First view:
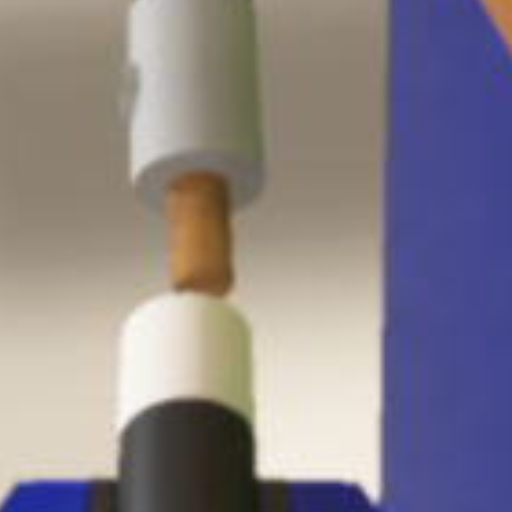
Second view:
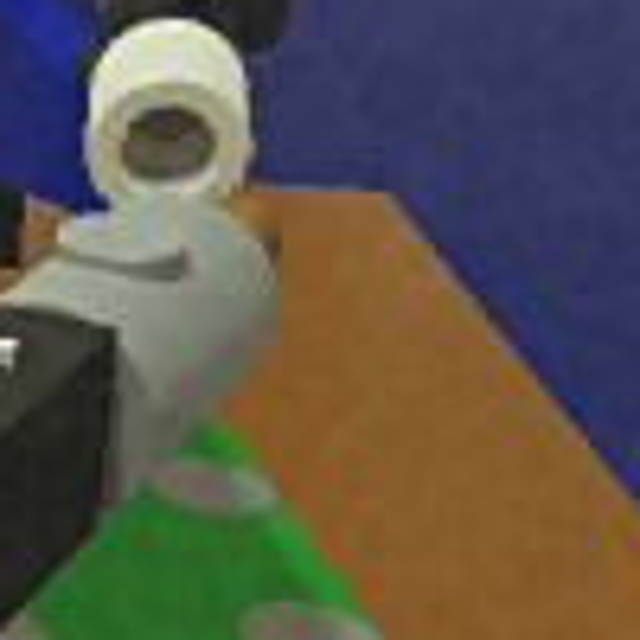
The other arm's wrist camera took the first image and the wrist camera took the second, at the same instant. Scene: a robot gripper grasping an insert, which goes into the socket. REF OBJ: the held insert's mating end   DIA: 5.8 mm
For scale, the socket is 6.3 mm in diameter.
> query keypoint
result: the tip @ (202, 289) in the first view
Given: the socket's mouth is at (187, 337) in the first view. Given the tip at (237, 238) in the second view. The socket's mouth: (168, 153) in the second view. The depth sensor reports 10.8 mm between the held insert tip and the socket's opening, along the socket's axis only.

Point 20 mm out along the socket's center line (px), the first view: (187, 189)
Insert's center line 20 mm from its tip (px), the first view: (195, 105)
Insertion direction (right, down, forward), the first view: [0.00, 0.74, -0.67]
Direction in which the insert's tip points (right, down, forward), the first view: [0.03, 0.94, -0.35]
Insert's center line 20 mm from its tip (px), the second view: (116, 347)
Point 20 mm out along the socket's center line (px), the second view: (170, 271)
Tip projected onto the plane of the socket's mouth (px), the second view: (232, 176)
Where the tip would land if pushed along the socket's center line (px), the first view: (203, 373)

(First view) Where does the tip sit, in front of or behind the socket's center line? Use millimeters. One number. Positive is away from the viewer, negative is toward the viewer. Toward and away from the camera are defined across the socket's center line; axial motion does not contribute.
+4

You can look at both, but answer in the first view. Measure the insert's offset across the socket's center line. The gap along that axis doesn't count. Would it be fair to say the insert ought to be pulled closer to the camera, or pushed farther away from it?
pulled

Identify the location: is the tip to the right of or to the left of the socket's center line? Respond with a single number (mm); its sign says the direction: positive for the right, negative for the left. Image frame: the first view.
+1

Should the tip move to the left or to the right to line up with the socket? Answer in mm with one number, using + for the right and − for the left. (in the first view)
-1

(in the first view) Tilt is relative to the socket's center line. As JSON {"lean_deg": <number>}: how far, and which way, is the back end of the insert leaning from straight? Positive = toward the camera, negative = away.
{"lean_deg": 21}

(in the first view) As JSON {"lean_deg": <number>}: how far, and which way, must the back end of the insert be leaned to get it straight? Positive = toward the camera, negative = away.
{"lean_deg": -21}

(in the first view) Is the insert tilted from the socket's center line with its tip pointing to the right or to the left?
Right

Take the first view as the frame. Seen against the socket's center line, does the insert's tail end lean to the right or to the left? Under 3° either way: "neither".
neither

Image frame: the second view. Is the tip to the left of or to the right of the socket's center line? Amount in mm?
4 mm right

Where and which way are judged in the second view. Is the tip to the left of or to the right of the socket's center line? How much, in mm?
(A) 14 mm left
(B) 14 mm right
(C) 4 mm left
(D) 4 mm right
D
